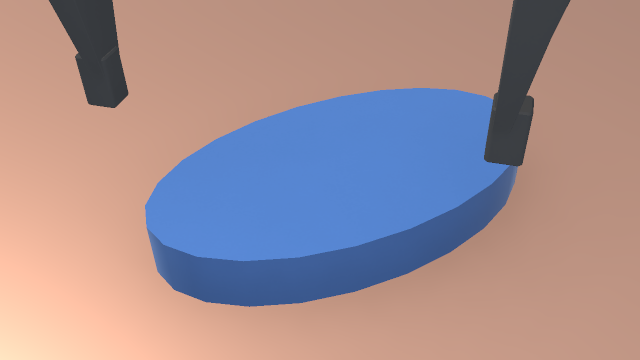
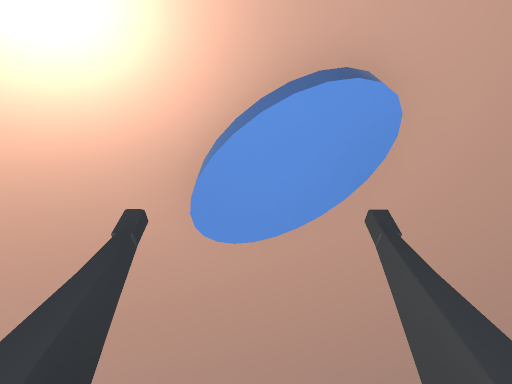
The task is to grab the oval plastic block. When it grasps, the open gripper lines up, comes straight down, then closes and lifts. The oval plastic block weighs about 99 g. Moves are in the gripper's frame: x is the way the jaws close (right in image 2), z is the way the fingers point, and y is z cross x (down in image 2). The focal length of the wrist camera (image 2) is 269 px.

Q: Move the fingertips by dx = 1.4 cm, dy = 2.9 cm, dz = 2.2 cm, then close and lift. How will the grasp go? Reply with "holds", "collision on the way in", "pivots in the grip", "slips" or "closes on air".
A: slips
